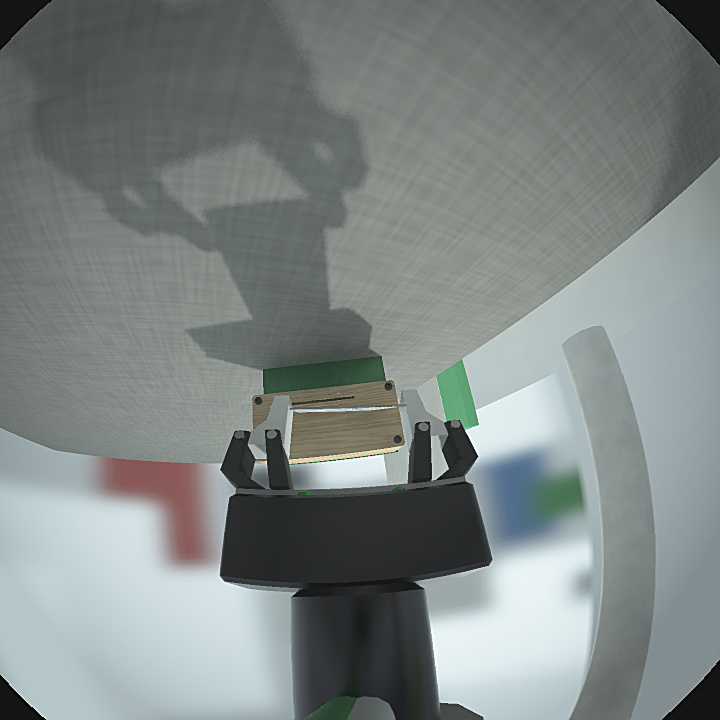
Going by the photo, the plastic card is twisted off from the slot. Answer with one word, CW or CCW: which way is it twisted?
CW
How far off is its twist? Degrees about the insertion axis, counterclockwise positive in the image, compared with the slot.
-4
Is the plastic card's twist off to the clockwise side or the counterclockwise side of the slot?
clockwise
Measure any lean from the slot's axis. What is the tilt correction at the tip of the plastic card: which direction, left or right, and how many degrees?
Right, 3°
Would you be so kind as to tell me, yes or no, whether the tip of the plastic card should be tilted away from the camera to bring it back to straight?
No
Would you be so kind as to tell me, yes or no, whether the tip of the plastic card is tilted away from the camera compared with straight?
Yes
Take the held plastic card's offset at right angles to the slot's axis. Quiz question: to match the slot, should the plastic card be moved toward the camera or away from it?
Away from it
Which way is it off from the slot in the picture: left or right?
Right
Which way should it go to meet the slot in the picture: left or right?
Left
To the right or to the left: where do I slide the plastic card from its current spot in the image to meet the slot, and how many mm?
To the left, 9 mm
